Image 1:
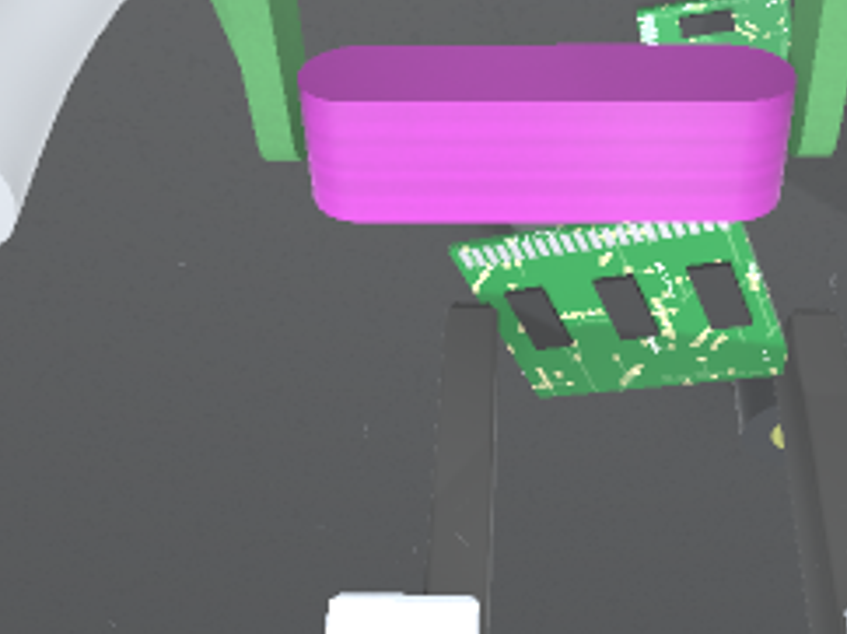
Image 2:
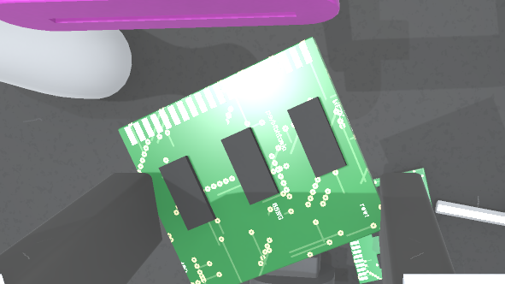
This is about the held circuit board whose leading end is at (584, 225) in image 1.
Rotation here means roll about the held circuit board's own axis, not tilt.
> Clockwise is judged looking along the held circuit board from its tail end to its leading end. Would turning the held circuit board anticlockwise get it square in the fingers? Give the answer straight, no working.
no
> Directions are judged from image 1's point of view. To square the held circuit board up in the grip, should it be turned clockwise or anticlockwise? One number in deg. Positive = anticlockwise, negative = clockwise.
9
